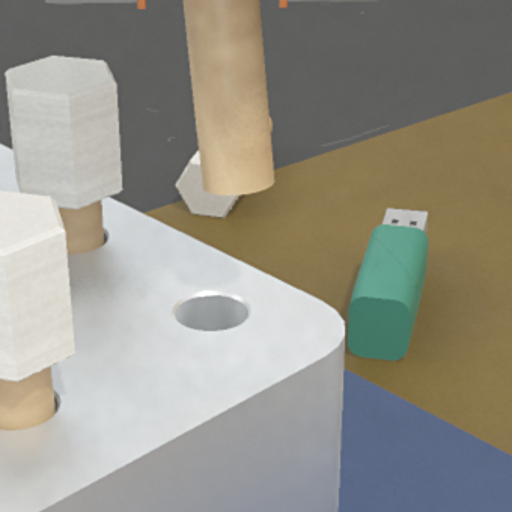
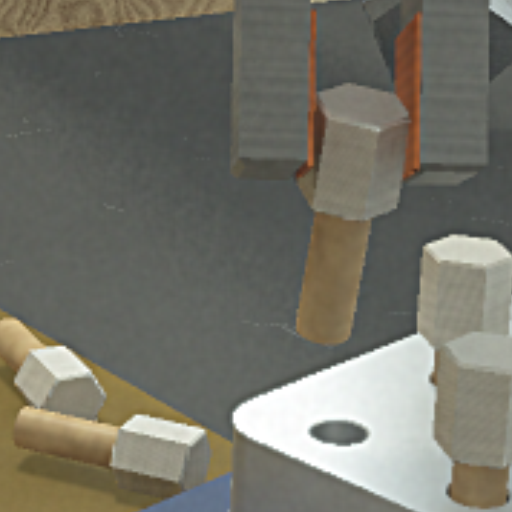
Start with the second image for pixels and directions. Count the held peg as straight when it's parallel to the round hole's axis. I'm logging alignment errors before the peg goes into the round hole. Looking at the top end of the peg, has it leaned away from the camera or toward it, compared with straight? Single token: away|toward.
toward
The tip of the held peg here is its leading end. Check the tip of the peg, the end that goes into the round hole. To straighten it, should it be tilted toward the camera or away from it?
Toward the camera
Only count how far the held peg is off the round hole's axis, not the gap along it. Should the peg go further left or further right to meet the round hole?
right
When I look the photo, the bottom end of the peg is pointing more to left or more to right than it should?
left
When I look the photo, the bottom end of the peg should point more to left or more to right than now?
right
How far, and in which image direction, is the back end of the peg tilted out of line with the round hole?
6° to the right
